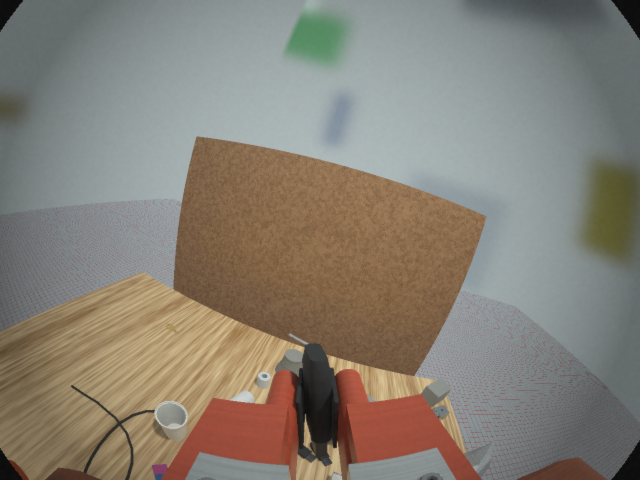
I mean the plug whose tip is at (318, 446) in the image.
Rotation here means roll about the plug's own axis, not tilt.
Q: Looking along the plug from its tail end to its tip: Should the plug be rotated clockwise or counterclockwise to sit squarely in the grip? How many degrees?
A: Clockwise, 11.1°
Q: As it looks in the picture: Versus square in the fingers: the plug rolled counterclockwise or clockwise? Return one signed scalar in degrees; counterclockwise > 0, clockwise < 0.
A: 11.1
